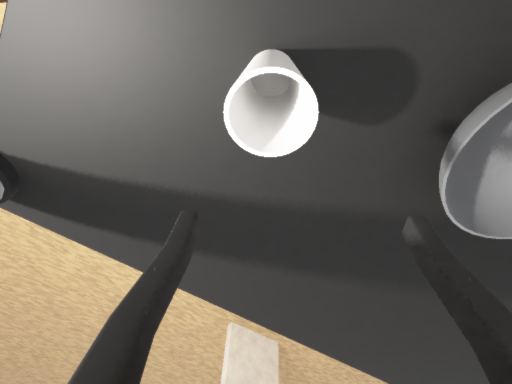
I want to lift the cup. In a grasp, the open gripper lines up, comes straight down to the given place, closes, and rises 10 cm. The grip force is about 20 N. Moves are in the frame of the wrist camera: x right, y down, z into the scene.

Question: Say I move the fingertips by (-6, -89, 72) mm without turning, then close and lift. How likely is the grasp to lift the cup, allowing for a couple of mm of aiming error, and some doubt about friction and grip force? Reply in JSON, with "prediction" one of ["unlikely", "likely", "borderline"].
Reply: {"prediction": "likely"}

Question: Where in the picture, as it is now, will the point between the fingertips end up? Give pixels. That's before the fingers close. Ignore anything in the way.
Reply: (277, 94)

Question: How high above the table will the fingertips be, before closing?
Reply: 74 mm

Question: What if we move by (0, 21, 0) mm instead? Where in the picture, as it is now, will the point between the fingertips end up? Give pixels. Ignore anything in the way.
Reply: (300, 263)

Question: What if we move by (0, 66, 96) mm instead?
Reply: (282, 289)

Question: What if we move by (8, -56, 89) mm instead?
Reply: (293, 141)

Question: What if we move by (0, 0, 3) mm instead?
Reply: (299, 222)
